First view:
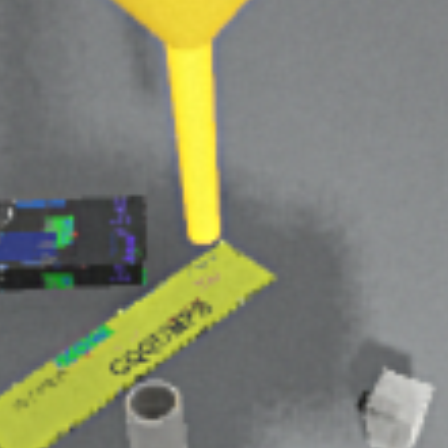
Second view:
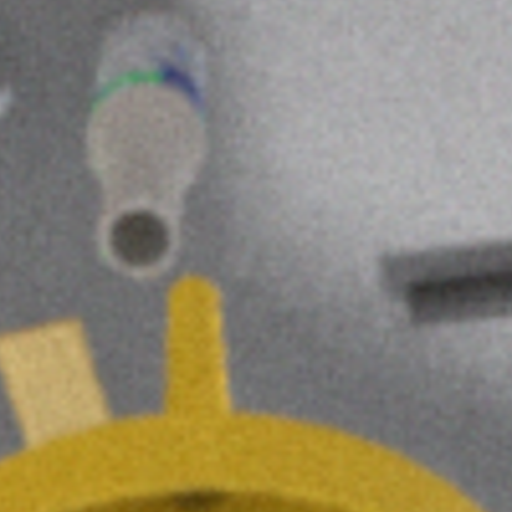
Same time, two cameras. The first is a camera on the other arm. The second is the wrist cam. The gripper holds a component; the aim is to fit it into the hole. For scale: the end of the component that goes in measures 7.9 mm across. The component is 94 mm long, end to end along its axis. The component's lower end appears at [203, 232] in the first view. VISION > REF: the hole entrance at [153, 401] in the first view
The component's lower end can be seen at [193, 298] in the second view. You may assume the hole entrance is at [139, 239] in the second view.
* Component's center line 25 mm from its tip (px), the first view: [195, 134]
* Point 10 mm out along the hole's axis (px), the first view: [149, 372]
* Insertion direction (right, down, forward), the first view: [0.00, 0.68, 0.73]
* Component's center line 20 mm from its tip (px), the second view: [194, 371]
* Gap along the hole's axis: 48 mm
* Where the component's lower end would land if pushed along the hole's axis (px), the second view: [193, 171]
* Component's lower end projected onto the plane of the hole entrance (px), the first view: [213, 386]

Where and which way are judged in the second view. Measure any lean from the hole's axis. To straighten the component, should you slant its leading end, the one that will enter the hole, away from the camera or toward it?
away

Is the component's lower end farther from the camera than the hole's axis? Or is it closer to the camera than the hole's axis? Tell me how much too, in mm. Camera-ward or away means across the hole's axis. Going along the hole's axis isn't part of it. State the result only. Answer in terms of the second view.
12 mm closer

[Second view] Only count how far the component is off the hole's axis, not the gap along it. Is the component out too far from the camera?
No

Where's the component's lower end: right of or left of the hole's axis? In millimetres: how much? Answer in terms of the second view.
8 mm right

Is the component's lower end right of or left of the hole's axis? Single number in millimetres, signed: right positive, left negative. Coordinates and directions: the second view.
8

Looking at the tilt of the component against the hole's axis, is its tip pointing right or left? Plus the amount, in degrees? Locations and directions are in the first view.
0.7° right
